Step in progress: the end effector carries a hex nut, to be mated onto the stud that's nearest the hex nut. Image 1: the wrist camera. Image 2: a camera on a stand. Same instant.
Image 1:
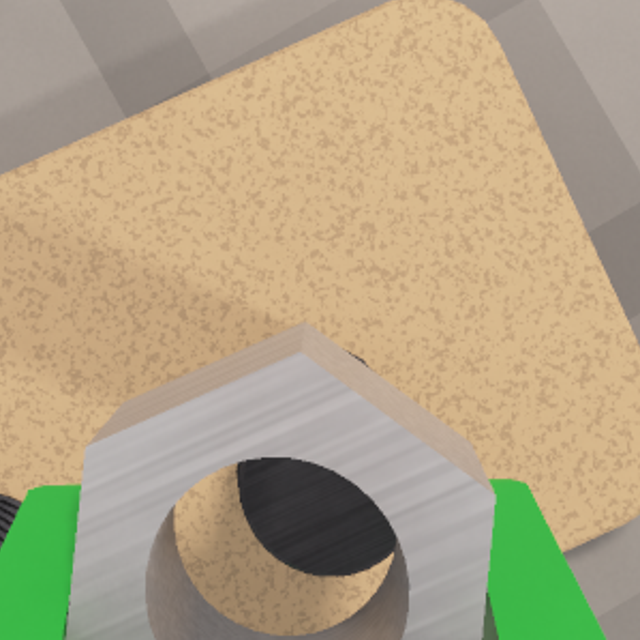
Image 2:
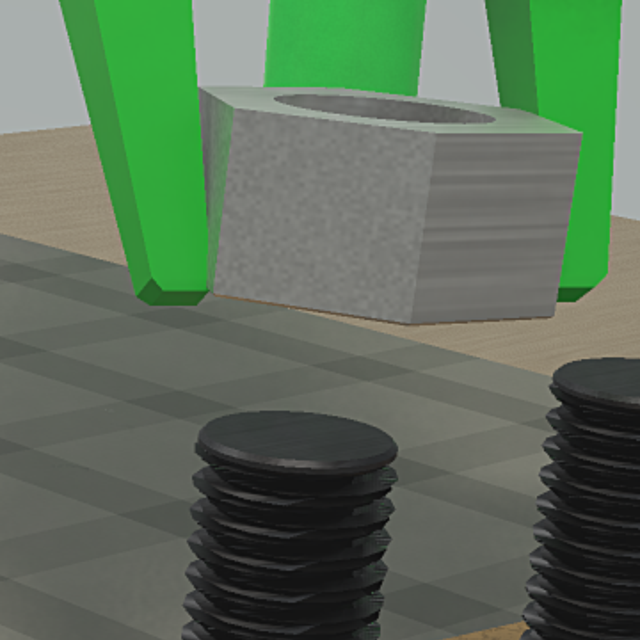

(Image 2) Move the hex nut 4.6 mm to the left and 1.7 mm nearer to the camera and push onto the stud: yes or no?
No. Swing the hex nut's tail end 2 degrees to the left and 3 degrees nearer to the camera, pivoting on its leading end. Then make that move, and slide it straight on.
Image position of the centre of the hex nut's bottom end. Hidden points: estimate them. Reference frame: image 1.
[285, 522]
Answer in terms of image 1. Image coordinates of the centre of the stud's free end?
[331, 484]
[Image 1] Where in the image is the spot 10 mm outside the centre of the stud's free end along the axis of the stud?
[336, 509]
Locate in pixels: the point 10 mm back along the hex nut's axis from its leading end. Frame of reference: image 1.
[280, 559]
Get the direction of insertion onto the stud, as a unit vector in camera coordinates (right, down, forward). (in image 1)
[0.01, 0.06, 1.00]
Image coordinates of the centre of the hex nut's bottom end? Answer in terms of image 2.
[360, 290]
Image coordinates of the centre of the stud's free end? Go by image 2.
[298, 435]
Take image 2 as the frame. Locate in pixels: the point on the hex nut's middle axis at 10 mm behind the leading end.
[374, 184]
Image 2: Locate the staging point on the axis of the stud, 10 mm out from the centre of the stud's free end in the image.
[307, 333]
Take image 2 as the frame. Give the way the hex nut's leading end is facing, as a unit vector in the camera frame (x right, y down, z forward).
[-0.08, 0.95, 0.31]
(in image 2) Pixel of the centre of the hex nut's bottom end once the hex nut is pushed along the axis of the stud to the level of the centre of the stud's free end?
[346, 434]
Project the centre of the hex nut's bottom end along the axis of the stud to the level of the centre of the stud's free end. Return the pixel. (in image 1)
[284, 485]
